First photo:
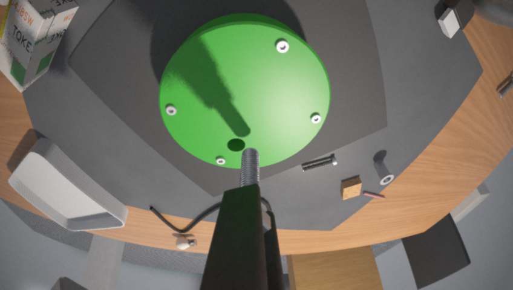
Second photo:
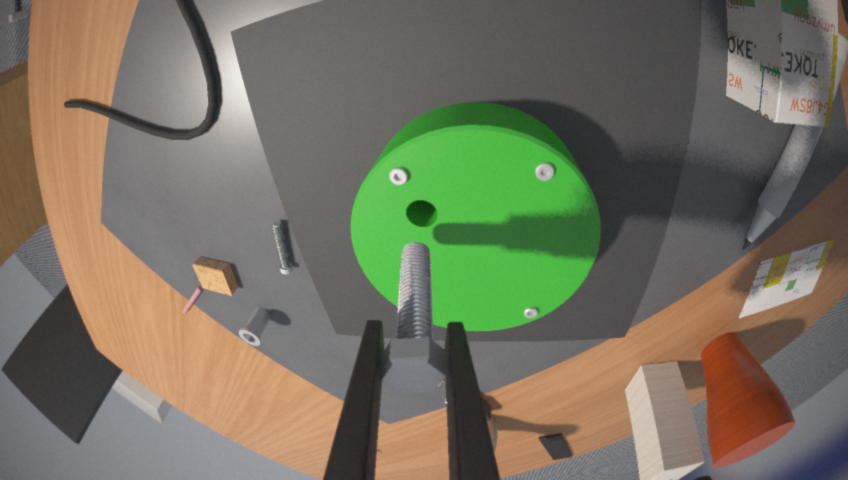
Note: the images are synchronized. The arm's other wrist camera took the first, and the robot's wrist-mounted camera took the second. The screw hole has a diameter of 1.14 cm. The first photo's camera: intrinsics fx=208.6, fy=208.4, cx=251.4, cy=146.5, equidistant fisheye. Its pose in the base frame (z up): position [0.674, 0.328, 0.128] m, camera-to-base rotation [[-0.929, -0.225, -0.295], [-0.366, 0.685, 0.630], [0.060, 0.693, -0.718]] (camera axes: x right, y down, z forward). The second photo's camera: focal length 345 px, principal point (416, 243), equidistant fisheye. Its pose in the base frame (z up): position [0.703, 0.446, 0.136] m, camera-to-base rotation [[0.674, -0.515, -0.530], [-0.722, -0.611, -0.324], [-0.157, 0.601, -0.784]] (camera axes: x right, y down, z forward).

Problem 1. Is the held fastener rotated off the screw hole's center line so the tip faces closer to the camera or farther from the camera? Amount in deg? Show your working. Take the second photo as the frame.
Tip at (416, 252)
30 mm back along its center line: (414, 319)
If it were straight, that would be at (399, 319)
The difference has a component of 3.2 px closer to the camera
At about 2.26 px/mm, that's 3.2 / 2.26 = 1.4 mm
Its back end leans asin(1.4 / 30) = 3° that way, so its tip points farther from the camera
Answer: Farther, 3°
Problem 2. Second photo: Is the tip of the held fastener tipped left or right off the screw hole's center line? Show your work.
Tip at (416, 252)
30 mm back along its center line: (414, 319)
If it were straight, that would be at (399, 319)
The difference has a component of 15.2 px right
At about 3.62 px/mm, that's 15.2 / 3.62 = 4.2 mm
Its back end leans asin(4.2 / 30) = 8° that way, so its tip points left
Answer: Left
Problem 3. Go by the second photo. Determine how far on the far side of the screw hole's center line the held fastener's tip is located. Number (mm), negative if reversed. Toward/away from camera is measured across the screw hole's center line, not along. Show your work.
The second photo: tip at (416, 252), screw hole at (421, 213)
The first photo: tip at (250, 154), screw hole at (236, 145)
Let g be the gap along the axis, d the offset away from the second photo's camera, and s the offset to the right in the second photo
s ≈ 1.6 mm
In the second photo it looks 13.2 mm out along the axis: 0.55 g + 0.83 d - 0.01 s = 13.2
In the first photo it looks 5.1 mm out along the axis: 0.69 g - 0.16 d - 0.71 s = 5.1
Solving: g = 11.0 mm, d = 8.6 mm
Answer: 8.6
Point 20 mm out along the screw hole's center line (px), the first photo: (236, 170)
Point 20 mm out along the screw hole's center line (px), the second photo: (412, 248)
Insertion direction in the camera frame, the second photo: [0.16, -0.60, 0.78]
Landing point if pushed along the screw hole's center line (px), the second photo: (420, 233)
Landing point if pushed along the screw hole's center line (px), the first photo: (249, 141)
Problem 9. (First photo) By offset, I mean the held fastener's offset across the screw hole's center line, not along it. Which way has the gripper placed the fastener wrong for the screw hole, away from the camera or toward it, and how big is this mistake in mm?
Toward the camera, 3.0 mm.
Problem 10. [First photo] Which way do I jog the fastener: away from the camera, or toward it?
away
